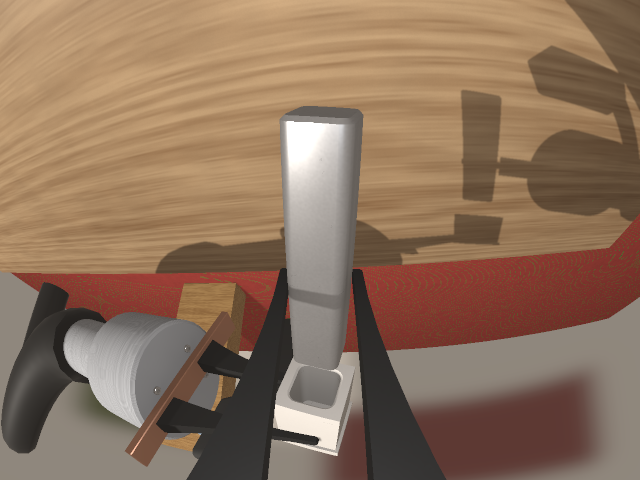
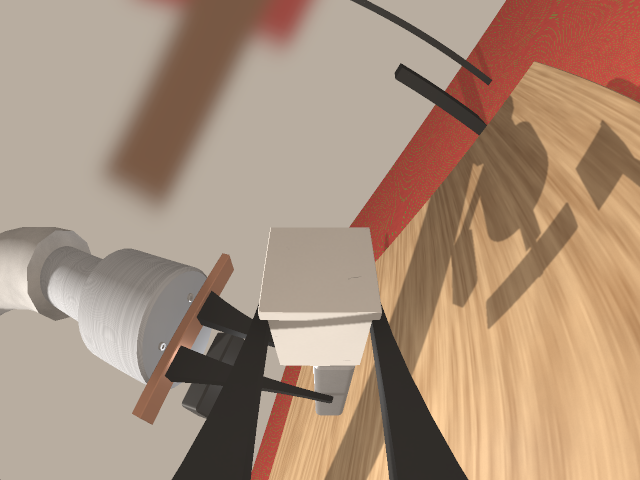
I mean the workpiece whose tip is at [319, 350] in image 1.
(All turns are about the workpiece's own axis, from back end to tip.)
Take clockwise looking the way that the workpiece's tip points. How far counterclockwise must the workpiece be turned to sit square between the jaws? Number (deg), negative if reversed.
+15

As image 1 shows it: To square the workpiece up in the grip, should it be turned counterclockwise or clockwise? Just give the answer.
counterclockwise

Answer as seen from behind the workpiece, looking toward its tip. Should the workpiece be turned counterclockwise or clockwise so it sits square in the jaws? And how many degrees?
15° counterclockwise
